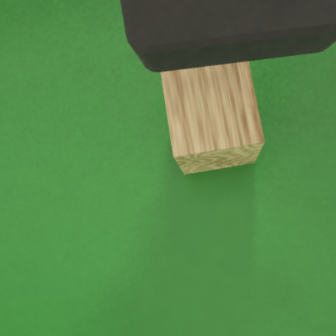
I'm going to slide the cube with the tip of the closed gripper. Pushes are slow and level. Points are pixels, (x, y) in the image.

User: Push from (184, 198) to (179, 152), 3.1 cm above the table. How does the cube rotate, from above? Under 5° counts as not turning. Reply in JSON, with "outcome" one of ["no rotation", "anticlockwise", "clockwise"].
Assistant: {"outcome": "clockwise"}
